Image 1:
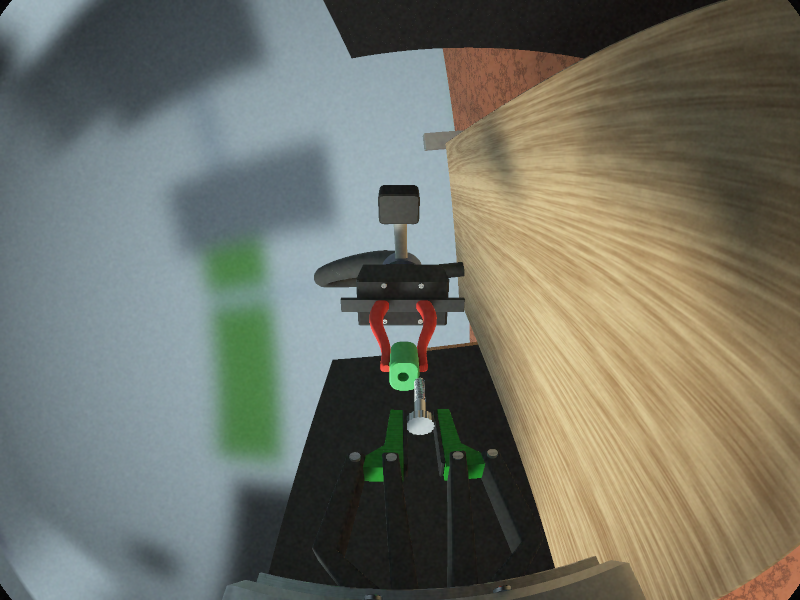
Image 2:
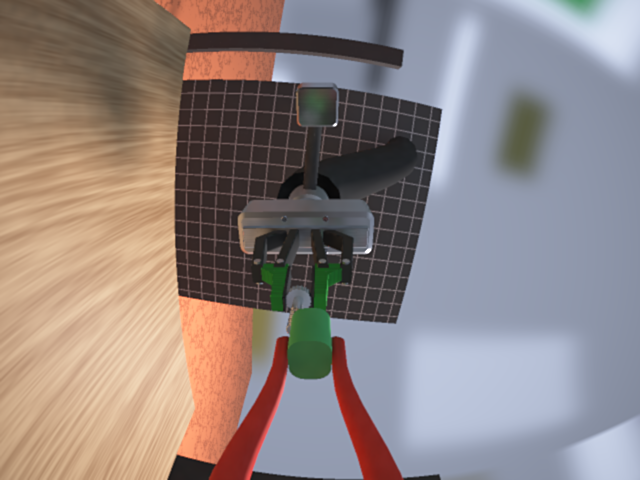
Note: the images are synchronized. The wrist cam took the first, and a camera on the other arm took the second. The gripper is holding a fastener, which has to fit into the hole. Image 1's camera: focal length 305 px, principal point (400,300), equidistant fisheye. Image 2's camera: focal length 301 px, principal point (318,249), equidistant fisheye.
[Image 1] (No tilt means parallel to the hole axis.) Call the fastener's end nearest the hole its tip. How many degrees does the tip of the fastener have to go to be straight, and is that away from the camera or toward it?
4.7°, away from the camera
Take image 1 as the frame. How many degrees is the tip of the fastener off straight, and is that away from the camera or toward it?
4.7°, toward the camera
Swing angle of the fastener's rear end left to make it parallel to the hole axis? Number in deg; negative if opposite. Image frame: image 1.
-2.5
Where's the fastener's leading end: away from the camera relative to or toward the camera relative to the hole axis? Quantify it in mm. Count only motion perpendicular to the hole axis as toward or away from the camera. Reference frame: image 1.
3.4 mm away
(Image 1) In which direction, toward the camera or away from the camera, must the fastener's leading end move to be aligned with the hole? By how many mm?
3.4 mm toward
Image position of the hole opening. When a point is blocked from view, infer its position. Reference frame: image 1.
(403,377)
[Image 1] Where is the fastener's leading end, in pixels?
(419,381)
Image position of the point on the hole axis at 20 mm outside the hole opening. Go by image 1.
(403,398)
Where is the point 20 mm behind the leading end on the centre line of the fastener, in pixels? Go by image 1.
(420,405)
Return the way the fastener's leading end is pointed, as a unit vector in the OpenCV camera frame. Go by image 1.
[0.04, -0.43, 0.90]
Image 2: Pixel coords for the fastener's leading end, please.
(292,330)
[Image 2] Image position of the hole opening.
(312,326)
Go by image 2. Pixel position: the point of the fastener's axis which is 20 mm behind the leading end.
(296,309)
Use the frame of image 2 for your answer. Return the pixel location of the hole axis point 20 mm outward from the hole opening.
(313,303)
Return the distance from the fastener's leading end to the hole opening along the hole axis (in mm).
0.4
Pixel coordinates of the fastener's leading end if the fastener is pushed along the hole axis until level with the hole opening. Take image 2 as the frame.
(291,330)
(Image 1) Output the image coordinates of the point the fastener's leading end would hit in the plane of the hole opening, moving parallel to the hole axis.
(419,380)
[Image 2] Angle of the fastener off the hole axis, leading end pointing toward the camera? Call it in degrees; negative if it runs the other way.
4.7
